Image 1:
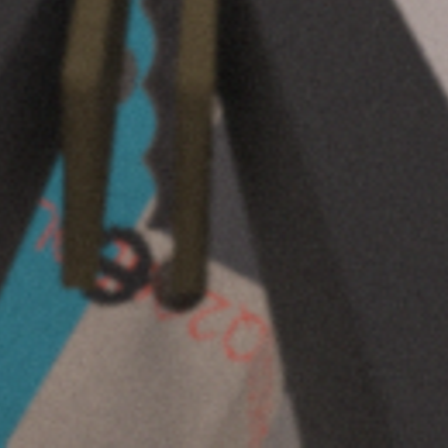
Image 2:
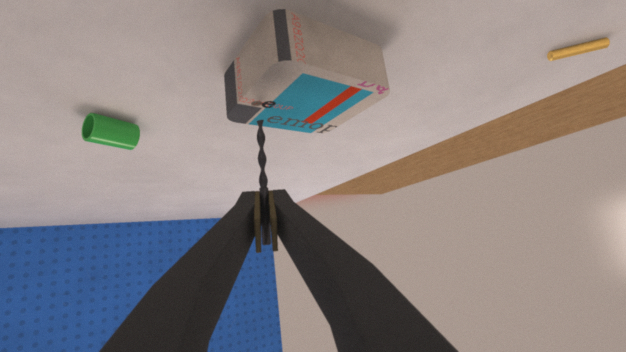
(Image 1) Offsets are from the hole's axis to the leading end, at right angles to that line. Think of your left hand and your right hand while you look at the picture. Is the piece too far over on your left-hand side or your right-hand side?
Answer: It's too far over on the left-hand side.
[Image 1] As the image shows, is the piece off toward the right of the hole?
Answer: No
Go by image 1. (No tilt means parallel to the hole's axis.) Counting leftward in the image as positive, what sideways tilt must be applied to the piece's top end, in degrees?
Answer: 3°
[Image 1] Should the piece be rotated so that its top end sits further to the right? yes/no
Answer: no
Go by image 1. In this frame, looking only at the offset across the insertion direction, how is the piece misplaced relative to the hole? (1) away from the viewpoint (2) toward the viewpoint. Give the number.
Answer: 1
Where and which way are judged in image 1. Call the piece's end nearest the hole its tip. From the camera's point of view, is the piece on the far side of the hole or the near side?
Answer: The far side
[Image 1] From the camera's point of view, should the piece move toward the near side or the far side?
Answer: Toward the near side.
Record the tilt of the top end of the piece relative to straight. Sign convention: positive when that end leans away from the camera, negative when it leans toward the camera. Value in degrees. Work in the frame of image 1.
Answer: 6°
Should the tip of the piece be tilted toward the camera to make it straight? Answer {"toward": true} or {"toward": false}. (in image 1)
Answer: {"toward": false}
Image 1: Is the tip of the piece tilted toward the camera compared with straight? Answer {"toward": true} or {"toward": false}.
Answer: {"toward": true}
